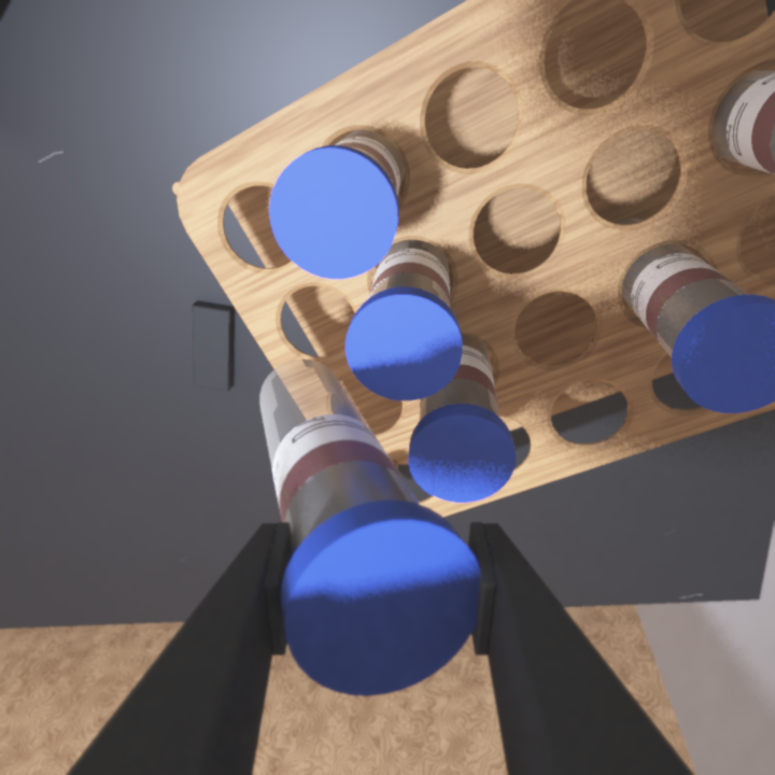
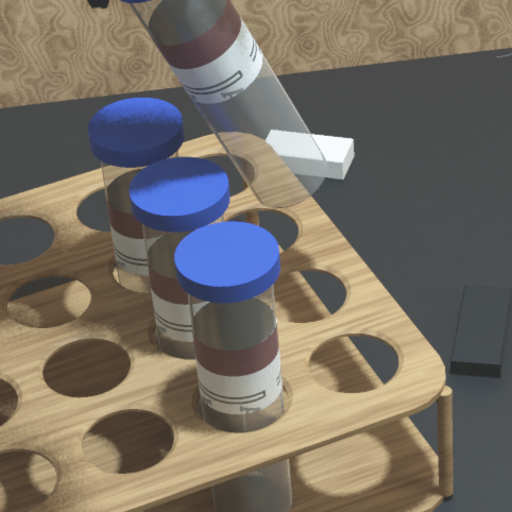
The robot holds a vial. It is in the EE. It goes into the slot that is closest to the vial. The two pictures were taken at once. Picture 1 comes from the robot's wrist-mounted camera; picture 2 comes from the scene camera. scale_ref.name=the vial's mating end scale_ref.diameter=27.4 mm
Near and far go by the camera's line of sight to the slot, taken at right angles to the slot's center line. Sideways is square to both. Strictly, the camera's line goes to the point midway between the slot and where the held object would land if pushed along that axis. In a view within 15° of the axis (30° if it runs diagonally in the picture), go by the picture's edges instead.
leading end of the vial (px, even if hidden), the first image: [301, 397]
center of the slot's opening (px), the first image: [317, 324]
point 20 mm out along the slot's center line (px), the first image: [307, 345]
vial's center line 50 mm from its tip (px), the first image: [325, 458]
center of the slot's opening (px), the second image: [303, 292]
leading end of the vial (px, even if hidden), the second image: [291, 179]
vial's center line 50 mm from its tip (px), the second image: [230, 81]
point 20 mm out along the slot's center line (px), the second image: [299, 247]
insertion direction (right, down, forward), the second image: [0.10, 0.77, 0.63]
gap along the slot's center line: 43 mm
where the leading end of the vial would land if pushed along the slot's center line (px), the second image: [299, 276]
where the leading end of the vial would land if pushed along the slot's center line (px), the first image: [323, 344]
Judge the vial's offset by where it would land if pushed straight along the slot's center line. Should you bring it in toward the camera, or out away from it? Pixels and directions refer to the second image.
In toward the camera
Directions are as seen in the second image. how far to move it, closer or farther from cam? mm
closer, 9 mm
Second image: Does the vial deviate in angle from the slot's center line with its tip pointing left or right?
right
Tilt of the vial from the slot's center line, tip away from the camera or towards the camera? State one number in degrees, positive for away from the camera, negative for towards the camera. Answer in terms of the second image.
9.3
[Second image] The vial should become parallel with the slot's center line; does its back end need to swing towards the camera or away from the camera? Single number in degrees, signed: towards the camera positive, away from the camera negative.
-9.3
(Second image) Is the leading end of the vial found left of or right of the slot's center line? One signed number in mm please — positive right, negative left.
-1
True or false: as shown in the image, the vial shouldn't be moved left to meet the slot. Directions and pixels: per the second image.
True
